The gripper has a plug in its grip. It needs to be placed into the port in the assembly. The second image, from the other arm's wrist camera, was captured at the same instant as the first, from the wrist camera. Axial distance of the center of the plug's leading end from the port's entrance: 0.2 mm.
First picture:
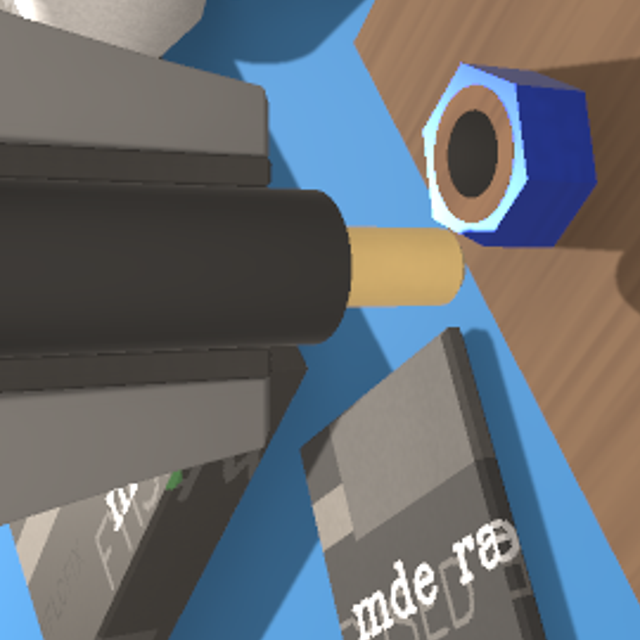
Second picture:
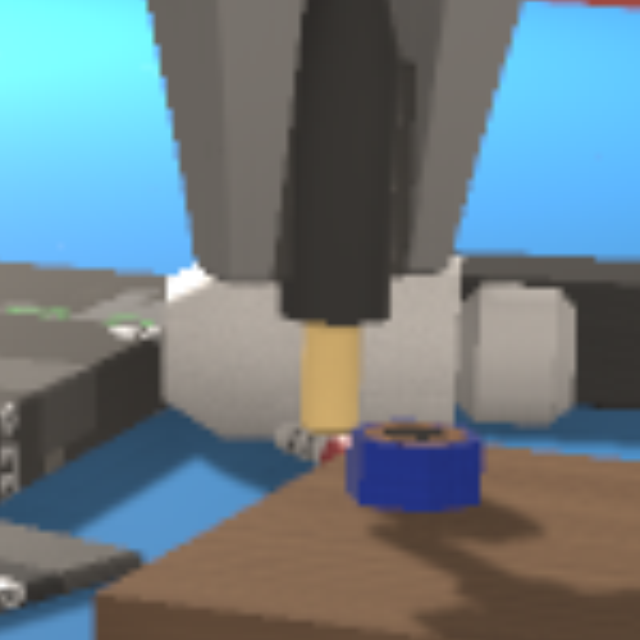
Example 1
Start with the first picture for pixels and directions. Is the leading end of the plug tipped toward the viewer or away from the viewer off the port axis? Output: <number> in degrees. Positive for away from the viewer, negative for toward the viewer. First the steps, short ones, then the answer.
If it were straight, the plug would be seen about 56° from end-on
It's seen about 56° from end-on
Its tail end leans 56 - 56 = 0°
Answer: 0
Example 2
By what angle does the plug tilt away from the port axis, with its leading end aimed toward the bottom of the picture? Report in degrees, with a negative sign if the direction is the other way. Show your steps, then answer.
Leading end at (450, 266)
20 mm back along its center line: (182, 267)
If it were straight, that would be at (182, 267)
The difference has a component of 0.0 px toward the top of the picture
At about 16.02 px/mm, that's 0.0 / 16.02 = 0.0 mm
Its tail end leans asin(0.0 / 20) = 0° that way
Answer: 0
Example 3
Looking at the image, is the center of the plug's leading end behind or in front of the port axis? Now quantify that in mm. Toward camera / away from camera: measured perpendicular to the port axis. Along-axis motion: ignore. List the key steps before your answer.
The first picture: leading end at (450, 266), port at (472, 154)
The second picture: leading end at (328, 432), port at (415, 433)
Let g be the gap along the axis, d the offset away from the first picture's camera, and s the offset downward in the first picture
s ≈ 8.0 mm
In the first picture it looks 1.2 mm out along the axis: 0.82 g + 0.57 d - 0.03 s = 1.2
In the second picture it looks -0.2 mm out along the axis: 0.98 g + 0.18 d - 0.1 s = -0.2
Solving: g = 0.2 mm, d = 2.2 mm
Answer: 2.2 mm behind
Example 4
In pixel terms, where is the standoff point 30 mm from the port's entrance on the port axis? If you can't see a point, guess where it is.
(33, 127)
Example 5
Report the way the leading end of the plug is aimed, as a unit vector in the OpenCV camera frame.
[0.74, 0.00, 0.67]
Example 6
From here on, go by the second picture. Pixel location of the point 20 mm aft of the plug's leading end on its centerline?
(337, 217)
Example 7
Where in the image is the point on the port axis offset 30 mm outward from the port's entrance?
(431, 109)
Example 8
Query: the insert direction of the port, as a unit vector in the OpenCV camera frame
[-0.03, 0.95, 0.32]
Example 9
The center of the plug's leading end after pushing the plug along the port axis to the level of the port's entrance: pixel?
(328, 434)
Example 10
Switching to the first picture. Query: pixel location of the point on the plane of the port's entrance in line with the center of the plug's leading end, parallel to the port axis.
(452, 266)
